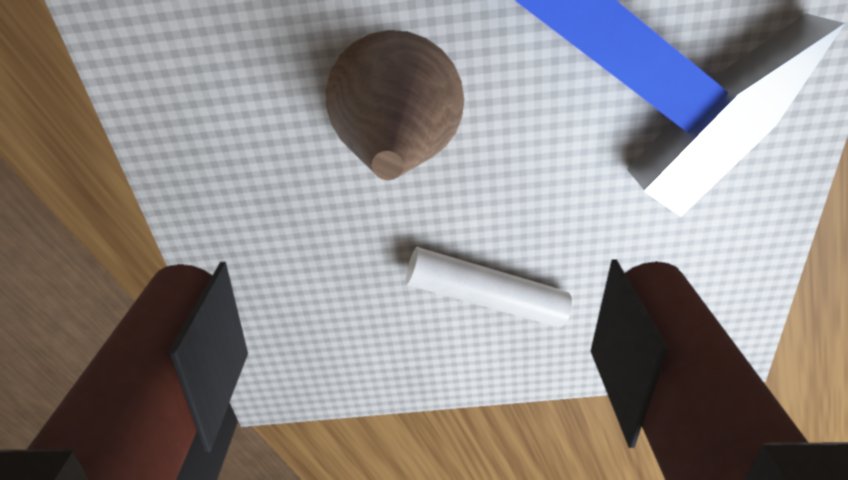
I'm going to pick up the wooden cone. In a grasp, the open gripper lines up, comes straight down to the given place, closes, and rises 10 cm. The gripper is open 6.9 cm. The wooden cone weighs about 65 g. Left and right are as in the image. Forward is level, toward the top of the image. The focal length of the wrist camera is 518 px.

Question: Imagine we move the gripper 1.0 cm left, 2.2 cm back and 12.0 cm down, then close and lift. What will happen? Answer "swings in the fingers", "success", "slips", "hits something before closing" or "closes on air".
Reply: success

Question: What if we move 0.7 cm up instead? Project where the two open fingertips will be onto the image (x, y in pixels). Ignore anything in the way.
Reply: (226, 336) and (611, 334)

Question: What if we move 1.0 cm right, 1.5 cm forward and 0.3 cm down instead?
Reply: (283, 232) and (663, 230)

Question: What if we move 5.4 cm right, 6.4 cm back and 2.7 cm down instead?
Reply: (485, 417) and (714, 415)

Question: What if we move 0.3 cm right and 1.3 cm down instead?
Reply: (272, 268) and (596, 267)

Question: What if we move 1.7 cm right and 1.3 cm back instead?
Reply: (335, 359) and (671, 356)

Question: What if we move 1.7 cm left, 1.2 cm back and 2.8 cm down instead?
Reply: (211, 275) and (488, 274)
